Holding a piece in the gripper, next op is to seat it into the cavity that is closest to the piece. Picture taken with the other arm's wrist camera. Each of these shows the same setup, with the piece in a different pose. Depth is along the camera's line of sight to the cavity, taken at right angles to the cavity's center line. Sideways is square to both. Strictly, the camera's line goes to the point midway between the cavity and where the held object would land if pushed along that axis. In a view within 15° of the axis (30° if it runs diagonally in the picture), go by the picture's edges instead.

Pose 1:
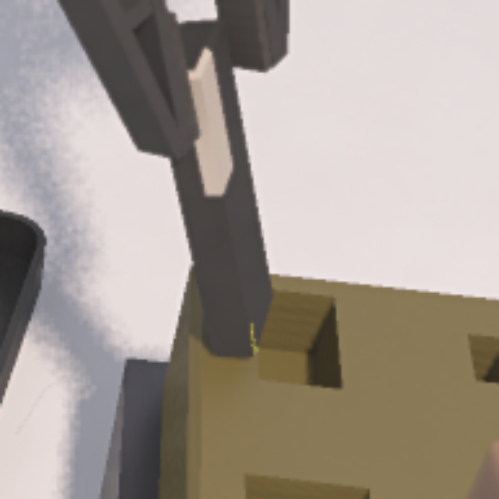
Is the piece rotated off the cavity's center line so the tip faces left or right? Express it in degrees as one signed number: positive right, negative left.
20

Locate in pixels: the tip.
[244, 328]

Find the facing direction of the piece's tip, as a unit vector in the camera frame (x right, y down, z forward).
[0.28, 0.71, 0.64]

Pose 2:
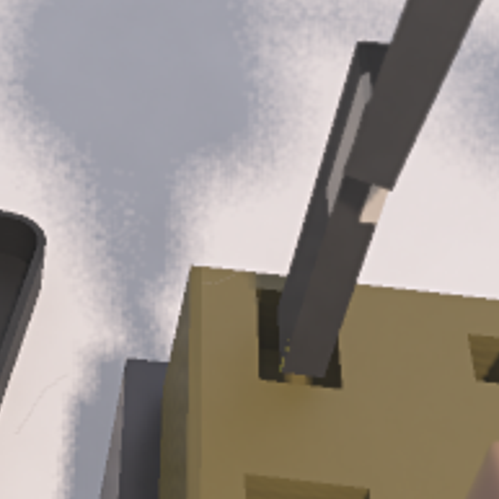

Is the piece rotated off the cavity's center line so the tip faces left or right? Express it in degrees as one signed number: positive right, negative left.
0

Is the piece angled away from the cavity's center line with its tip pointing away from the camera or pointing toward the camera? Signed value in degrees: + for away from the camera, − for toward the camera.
0

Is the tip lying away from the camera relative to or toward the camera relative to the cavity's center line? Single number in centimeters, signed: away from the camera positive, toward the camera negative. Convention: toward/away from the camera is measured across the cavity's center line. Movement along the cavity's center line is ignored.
-0.23

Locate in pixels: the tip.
[298, 345]

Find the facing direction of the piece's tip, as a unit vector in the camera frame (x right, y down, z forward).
[-0.04, 0.67, 0.74]

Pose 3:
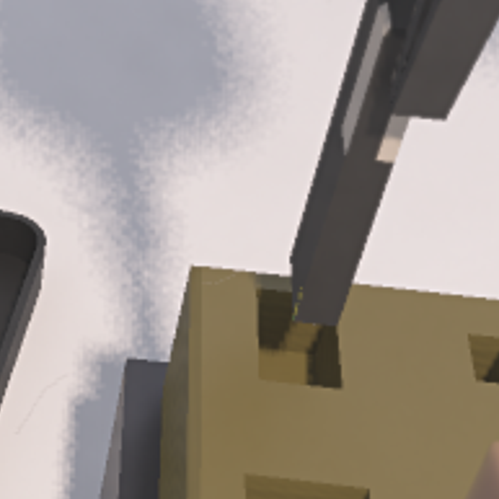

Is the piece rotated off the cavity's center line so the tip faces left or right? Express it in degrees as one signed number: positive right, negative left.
0

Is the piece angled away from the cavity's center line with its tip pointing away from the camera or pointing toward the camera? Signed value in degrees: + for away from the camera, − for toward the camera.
0

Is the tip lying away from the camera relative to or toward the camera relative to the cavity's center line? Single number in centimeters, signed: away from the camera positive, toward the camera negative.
0.00

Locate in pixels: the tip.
[311, 294]

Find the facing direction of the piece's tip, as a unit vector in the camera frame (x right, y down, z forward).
[-0.04, 0.67, 0.75]
